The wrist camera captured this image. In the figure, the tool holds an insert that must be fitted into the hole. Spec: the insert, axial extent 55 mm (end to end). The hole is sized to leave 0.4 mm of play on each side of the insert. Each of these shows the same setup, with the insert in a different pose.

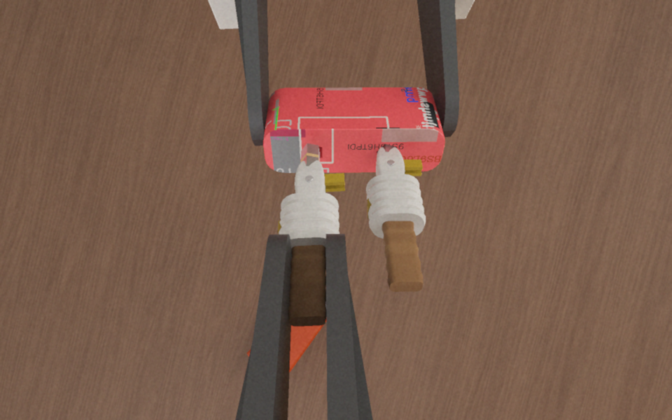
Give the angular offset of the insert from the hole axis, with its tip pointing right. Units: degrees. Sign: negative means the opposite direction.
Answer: 0
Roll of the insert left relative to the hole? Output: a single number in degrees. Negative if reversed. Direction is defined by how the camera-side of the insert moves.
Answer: 4
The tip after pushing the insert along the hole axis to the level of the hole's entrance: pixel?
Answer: [311, 140]
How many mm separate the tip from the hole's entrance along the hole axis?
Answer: 4.4 mm

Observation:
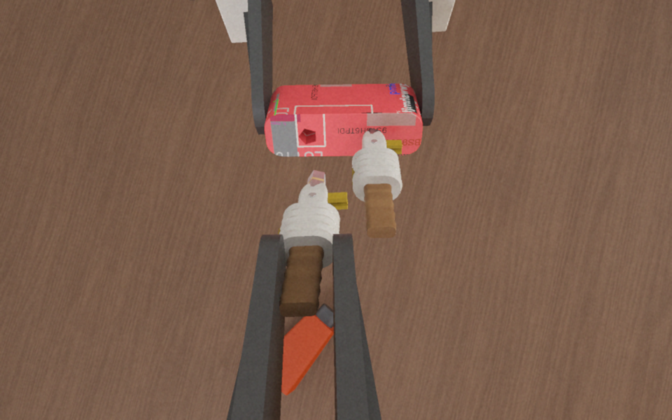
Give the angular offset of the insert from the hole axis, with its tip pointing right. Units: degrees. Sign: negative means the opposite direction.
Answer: 2
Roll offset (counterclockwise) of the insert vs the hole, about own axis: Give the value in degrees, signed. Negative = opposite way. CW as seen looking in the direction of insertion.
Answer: 4
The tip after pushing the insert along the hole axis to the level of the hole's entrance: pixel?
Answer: [320, 129]
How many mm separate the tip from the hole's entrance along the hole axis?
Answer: 27.3 mm

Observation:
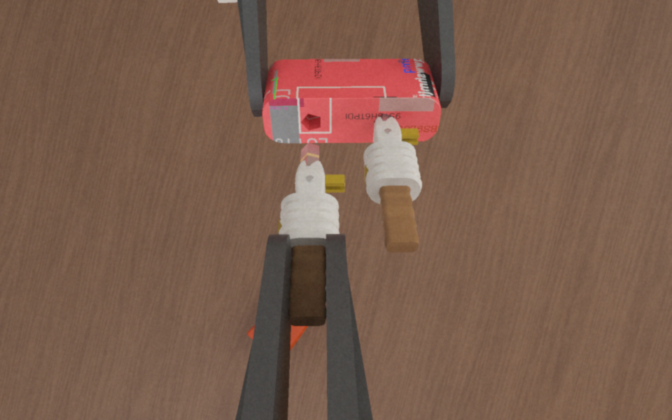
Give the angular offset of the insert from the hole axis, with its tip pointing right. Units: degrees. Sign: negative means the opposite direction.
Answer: 0
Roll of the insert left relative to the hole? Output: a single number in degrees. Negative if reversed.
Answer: 0
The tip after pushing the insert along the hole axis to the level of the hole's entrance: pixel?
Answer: [311, 122]
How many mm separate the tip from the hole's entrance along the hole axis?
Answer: 12.9 mm
